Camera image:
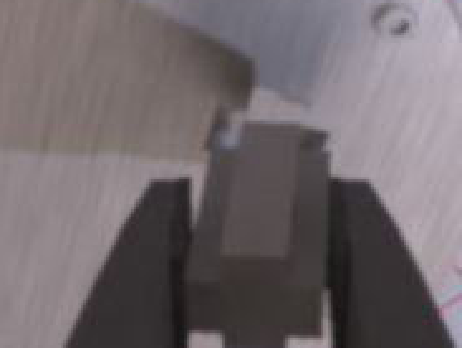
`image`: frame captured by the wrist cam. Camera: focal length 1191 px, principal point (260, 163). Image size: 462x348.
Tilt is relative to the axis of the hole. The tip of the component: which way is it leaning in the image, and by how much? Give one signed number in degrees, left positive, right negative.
-4°
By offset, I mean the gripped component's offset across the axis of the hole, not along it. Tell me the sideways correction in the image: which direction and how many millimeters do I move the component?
Left, 0.8 mm
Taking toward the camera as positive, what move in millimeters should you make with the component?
-3.2 mm
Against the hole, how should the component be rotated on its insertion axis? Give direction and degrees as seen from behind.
Clockwise 16°
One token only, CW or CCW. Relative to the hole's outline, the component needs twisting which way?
CW
